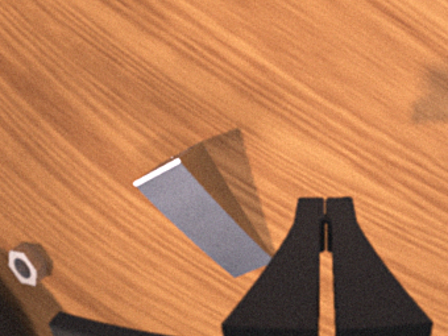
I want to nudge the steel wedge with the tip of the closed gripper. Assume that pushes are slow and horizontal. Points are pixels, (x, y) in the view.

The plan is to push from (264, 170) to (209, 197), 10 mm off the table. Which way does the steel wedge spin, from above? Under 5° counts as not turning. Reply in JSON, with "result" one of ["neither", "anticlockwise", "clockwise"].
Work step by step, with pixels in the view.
In the view, it goes mostly left.
The center of mass is at (200, 204). Projected to the push's height, it's at (203, 201).
The push's line passes through the center of mass.
Pushing left, through the center of mass, slides it with almost no turn.
Answer: {"result": "neither"}
